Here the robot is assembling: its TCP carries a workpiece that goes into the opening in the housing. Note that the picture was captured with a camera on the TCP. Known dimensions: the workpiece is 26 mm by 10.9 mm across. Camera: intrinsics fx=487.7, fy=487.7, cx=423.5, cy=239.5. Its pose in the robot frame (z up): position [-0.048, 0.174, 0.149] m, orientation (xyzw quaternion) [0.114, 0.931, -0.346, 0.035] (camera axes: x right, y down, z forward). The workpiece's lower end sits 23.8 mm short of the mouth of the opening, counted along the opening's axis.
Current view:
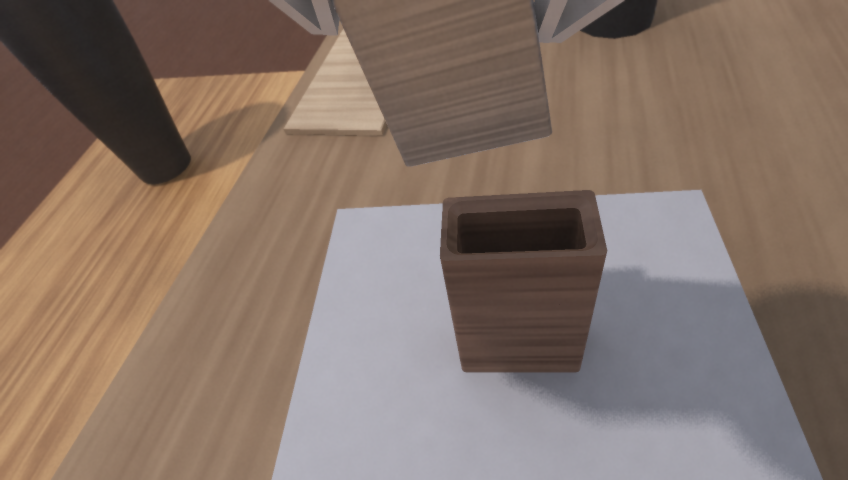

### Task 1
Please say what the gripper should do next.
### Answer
Tilt the workpiece's top 9 degrees right, pivoting on its bottom. Move the workpiece 0.0077 m right and 0.0010 m toward the camera. Then push it straight in.
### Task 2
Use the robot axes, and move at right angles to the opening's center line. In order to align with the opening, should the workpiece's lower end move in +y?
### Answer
yes
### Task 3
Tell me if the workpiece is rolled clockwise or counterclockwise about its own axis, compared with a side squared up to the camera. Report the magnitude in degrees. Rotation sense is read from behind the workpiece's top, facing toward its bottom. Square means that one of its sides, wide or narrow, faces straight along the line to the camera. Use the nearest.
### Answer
8 degrees clockwise
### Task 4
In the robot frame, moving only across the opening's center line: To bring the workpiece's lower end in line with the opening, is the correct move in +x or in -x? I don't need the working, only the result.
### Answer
-x
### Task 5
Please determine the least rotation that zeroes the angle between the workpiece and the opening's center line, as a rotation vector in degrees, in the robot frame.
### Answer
[-2, -9, 0]
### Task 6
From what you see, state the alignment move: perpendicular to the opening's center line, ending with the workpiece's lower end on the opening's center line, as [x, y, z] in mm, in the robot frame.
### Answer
[-7.2, 3.0, 0.0]
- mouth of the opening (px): (519, 224)
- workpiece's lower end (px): (475, 134)
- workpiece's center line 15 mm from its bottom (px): (454, 60)
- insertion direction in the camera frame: [0.14, 0.64, 0.76]
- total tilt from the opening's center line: 9 degrees
